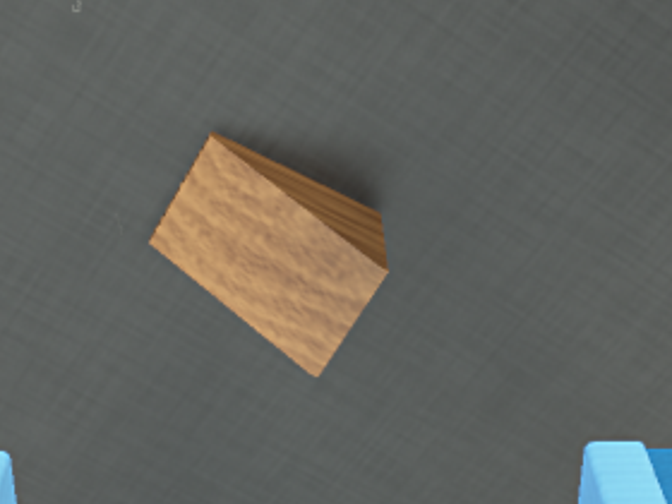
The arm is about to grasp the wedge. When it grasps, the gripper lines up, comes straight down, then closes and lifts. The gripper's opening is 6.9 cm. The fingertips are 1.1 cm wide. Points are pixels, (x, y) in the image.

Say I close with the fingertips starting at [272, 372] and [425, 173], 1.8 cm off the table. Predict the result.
It's held firmly, and lifts cleanly.
